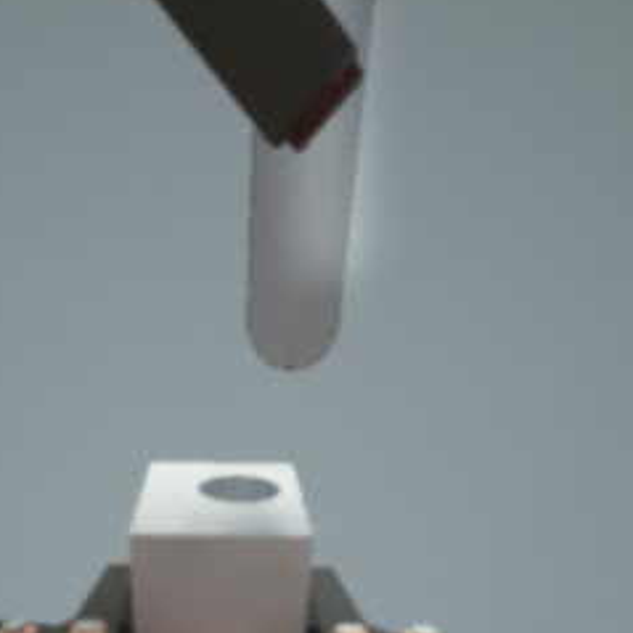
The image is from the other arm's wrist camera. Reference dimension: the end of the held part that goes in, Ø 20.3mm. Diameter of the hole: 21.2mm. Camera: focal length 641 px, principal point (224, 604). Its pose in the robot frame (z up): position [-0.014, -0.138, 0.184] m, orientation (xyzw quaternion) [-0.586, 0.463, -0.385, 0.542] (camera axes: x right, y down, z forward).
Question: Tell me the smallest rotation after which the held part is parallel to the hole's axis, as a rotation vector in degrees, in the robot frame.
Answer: [-1, 4, 0]

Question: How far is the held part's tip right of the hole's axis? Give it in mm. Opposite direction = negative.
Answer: 10.6

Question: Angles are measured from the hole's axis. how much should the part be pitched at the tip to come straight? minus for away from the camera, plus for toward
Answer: +4°

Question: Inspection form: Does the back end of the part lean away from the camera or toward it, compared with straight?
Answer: The back end leans 4° toward the camera.

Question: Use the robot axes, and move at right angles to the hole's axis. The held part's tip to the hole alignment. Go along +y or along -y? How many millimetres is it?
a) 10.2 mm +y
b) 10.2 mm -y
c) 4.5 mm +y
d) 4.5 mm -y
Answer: a

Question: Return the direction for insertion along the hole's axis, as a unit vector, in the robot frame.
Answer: [0.36, 0.17, -0.92]
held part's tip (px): (289, 368)
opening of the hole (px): (239, 488)
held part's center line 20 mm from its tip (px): (296, 270)
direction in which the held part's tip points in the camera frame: [-0.01, 0.83, 0.56]
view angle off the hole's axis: 71°
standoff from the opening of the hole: 28.7 mm
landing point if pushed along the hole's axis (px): (281, 489)
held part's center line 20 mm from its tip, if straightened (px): (295, 269)
